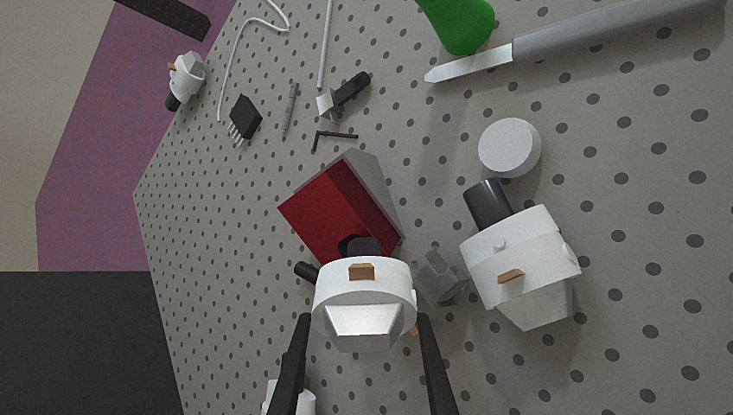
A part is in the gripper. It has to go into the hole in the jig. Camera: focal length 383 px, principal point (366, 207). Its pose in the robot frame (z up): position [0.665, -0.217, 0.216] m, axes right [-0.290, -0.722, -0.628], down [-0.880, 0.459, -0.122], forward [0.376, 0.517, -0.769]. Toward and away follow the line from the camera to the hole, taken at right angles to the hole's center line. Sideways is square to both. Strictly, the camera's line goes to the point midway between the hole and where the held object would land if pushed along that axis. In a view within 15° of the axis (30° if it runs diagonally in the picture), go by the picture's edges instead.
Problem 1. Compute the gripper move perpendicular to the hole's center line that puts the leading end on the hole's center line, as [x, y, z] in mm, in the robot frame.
[1.3, 11.2, 0.9]
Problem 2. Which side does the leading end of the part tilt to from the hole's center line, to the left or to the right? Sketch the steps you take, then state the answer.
Leading end at (364, 246)
50 mm back along its center line: (364, 301)
If it were straight, that would be at (327, 295)
The difference has a component of 32.4 px to the right
At about 2.05 px/mm, that's 32.4 / 2.05 = 15.8 mm
Its tail end leans asin(15.8 / 50) = 18° that way, so its leading end points to the left
Final answer: left
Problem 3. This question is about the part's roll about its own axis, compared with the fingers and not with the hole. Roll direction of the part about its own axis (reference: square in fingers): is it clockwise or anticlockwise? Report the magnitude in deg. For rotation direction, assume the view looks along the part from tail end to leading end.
anticlockwise, 3 degrees
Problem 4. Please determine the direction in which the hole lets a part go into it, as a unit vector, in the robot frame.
[0.56, 0.00, -0.83]
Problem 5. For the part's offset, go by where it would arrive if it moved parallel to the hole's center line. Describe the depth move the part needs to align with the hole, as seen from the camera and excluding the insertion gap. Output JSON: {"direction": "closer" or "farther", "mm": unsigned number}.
{"direction": "farther", "mm": 10.1}
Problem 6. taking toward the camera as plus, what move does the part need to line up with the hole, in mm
-10.1 mm
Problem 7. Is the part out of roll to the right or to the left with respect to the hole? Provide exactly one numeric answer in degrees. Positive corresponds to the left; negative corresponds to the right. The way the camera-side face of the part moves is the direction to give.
-37
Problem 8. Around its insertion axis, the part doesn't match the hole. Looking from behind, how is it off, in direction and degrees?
Clockwise by 37°
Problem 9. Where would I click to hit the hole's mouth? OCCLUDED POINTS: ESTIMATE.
(353, 247)
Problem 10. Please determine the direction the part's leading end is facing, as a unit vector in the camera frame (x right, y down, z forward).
[0.00, -0.45, 0.89]
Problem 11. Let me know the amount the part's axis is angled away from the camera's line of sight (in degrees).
33 degrees
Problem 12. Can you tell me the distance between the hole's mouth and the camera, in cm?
24.2 cm
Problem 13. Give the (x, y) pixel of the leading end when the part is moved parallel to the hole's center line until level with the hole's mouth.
(367, 242)
